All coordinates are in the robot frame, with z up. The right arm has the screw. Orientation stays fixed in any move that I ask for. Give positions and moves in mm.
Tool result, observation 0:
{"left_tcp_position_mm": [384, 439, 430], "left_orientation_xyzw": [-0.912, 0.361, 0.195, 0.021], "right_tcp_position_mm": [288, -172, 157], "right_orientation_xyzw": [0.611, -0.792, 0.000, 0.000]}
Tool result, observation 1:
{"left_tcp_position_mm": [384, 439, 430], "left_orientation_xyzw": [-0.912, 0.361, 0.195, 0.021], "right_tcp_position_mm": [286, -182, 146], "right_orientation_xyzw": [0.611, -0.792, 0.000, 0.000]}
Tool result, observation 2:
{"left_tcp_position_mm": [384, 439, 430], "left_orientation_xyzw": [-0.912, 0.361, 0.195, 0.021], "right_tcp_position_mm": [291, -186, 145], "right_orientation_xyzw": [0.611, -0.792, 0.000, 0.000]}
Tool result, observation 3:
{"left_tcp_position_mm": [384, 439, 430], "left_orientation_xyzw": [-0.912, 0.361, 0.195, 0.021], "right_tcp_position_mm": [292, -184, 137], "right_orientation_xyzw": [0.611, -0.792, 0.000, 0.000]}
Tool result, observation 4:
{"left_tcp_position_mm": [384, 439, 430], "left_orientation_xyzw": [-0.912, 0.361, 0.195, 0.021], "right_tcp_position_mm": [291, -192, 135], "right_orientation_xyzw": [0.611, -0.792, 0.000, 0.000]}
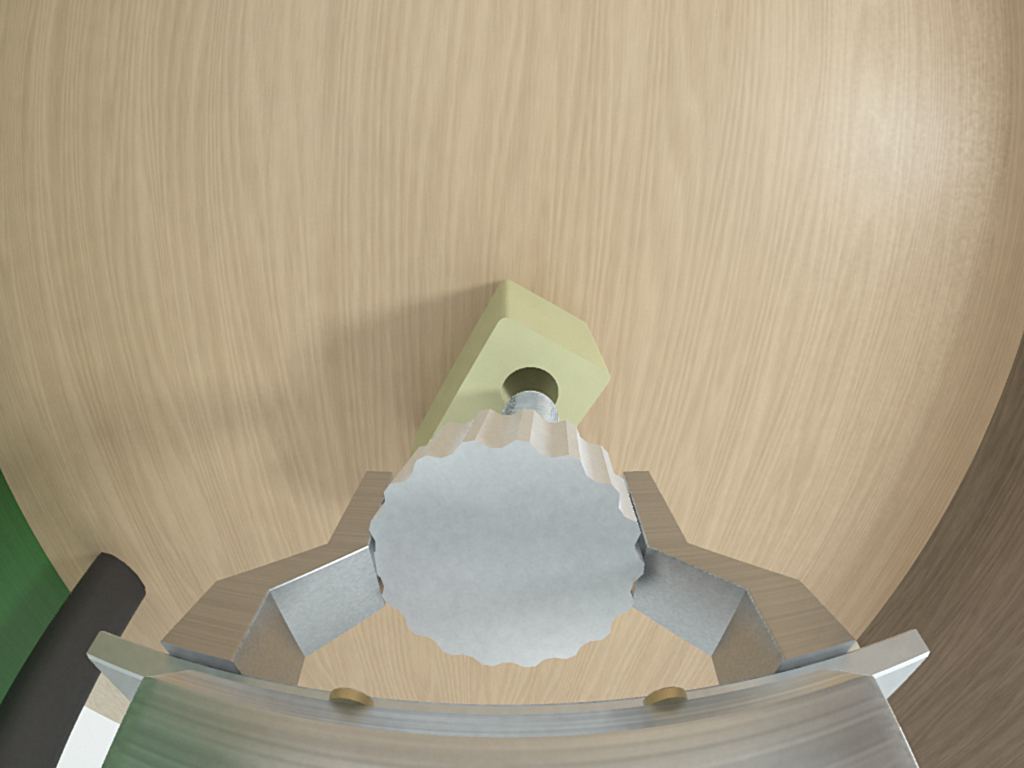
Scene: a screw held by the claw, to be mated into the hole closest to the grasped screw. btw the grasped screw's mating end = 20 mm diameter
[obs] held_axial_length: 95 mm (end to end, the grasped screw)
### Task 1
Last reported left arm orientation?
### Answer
[-0.912, 0.361, 0.195, 0.021]
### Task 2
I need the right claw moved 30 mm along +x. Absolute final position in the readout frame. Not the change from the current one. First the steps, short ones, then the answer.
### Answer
Now at [291, -192, 135]
Move by [30, 0, 0]
x: 291 + 30 = 321
y: -192 + 0 = -192
z: 135 + 0 = 135
Answer: [321, -192, 135]
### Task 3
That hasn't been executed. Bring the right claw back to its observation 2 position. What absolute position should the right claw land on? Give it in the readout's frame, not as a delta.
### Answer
[291, -186, 145]
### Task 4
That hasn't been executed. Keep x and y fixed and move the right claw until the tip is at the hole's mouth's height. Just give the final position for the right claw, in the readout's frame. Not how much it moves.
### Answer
[291, -192, 126]
